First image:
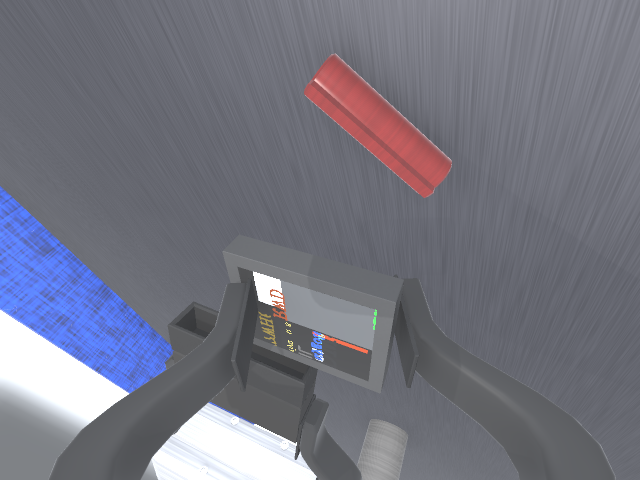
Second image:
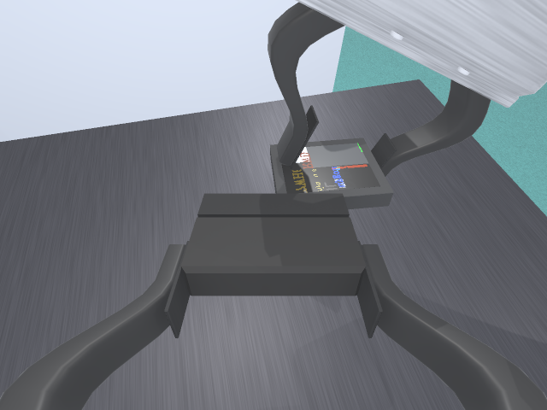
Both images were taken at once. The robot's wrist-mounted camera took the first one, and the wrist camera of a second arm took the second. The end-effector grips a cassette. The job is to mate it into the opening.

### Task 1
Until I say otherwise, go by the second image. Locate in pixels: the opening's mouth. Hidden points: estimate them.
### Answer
(273, 206)

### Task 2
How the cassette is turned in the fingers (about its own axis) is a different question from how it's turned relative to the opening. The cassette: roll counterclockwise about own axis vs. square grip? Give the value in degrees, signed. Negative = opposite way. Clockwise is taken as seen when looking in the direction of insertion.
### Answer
-25

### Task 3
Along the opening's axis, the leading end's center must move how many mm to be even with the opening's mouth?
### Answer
4.4 mm

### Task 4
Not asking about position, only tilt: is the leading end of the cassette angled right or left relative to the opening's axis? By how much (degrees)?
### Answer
4° right

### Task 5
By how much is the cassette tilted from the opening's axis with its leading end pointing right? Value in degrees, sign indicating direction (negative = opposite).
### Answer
4

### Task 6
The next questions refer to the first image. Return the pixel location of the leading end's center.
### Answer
(313, 355)

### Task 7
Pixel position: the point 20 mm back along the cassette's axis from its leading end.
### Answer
(311, 322)

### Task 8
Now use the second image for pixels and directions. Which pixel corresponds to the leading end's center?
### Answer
(335, 204)

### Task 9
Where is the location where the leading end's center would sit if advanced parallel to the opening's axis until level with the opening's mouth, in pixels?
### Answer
(337, 210)

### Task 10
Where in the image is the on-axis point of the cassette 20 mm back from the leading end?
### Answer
(326, 177)

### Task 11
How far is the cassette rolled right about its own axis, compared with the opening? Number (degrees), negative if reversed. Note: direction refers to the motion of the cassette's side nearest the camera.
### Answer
-2

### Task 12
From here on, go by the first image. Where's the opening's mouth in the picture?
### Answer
(243, 338)

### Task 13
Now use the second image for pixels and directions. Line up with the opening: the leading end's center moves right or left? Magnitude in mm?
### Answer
29.0 mm left

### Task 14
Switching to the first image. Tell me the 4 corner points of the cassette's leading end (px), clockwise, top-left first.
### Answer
(258, 323), (387, 371), (380, 394), (246, 341)

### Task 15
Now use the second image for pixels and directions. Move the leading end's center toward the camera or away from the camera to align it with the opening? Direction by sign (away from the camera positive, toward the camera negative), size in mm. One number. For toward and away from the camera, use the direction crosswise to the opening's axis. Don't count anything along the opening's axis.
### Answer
-7.1

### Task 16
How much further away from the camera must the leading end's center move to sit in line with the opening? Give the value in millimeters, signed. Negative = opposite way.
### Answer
-7.1

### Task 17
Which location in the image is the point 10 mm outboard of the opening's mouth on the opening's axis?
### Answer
(273, 194)

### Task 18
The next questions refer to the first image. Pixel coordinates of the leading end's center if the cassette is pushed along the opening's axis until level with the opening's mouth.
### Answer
(312, 362)

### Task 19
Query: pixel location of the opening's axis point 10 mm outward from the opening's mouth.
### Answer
(243, 321)

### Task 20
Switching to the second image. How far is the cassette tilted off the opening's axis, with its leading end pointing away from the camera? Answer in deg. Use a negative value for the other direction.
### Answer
9

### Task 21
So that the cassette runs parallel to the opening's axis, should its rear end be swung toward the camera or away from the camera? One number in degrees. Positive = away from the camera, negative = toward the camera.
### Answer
9
